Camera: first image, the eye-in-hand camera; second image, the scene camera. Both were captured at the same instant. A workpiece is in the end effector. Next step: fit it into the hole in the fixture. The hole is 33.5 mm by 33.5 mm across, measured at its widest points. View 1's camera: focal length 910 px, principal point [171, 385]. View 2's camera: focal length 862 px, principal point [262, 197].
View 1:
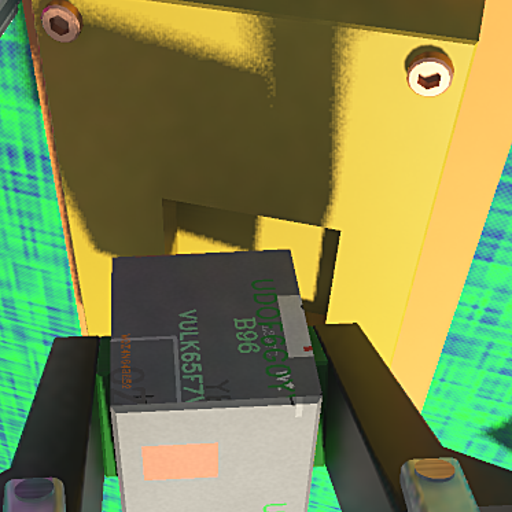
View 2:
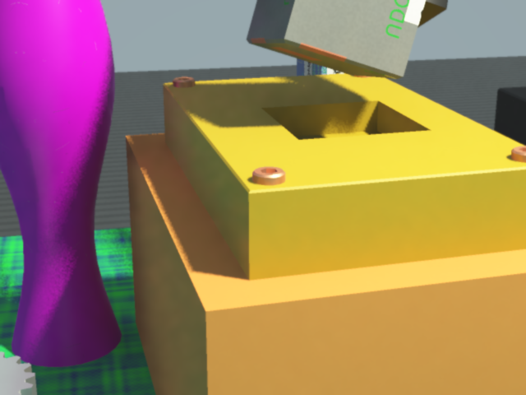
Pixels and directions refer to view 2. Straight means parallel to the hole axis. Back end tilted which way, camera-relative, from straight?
Away from the camera.
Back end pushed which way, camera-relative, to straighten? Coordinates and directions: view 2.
Toward the camera.
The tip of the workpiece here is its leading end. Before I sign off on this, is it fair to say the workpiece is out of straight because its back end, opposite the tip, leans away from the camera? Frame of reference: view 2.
Yes
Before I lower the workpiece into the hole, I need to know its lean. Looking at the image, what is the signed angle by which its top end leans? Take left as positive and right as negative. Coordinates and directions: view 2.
-14.6°
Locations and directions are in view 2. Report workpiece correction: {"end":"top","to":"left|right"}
{"end":"top","to":"left"}
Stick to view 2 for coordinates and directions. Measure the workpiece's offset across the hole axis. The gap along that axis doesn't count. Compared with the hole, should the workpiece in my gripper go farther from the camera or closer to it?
It should go closer to the camera.
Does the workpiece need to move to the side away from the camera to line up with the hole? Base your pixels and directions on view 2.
No
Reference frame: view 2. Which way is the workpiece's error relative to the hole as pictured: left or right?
Left
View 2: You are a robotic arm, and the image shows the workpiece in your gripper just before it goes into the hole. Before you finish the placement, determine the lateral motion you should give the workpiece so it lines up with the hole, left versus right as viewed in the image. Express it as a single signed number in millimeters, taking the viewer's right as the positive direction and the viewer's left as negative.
+6 mm
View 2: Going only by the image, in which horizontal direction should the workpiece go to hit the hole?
Rightward
